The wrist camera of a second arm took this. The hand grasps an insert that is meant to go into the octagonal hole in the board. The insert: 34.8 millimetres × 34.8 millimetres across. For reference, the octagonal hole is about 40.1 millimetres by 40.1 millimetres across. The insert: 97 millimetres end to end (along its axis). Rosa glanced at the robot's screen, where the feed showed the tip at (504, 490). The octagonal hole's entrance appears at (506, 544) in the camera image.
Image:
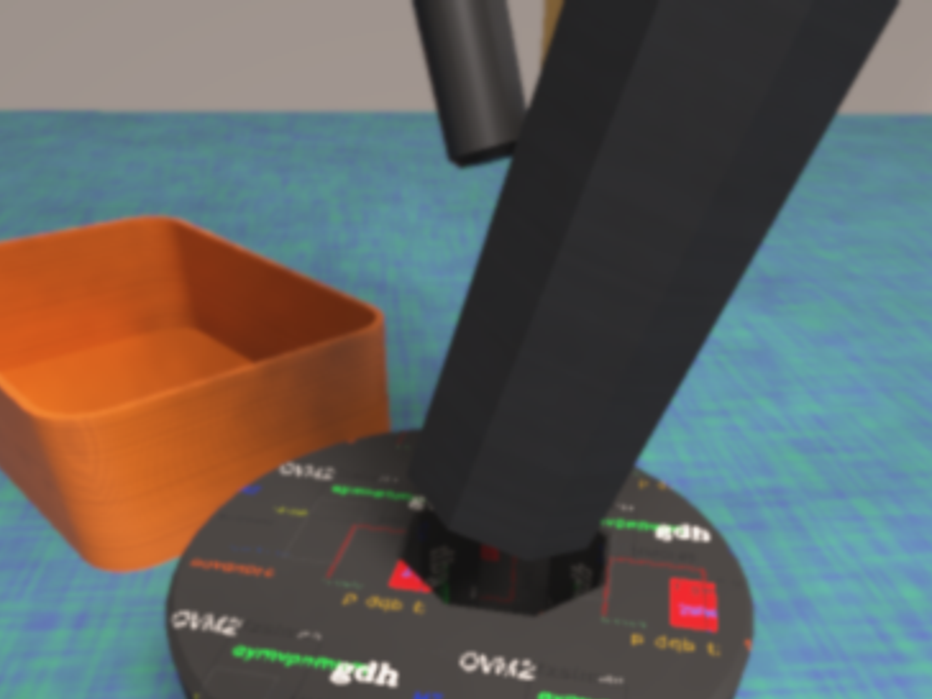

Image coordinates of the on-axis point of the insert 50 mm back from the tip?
(626, 214)
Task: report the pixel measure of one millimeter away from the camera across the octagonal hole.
2.9
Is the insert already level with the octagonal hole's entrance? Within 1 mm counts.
no
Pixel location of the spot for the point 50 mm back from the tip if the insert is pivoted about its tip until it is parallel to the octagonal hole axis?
(520, 189)
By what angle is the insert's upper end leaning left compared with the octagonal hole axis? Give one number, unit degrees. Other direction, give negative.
-18
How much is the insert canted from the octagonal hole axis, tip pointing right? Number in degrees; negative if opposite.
-18
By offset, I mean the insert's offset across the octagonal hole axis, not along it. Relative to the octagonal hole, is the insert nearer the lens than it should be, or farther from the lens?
Nearer
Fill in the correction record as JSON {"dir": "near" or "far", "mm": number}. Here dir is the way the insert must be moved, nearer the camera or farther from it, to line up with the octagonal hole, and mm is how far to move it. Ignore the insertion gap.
{"dir": "far", "mm": 5}
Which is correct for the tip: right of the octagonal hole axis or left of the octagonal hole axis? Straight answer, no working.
left
